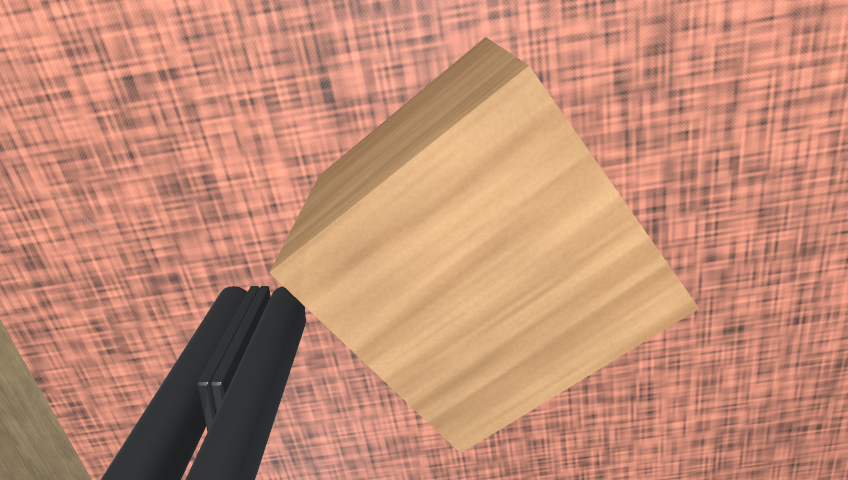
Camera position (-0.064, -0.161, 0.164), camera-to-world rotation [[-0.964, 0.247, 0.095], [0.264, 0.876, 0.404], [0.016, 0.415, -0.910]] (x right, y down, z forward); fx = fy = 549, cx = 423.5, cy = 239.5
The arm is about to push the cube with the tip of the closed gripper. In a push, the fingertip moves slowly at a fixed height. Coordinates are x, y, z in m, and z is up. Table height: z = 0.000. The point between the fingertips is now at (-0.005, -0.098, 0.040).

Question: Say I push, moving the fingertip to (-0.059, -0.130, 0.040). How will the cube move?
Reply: It slides, and turns clockwise by about 50° (seen from above).
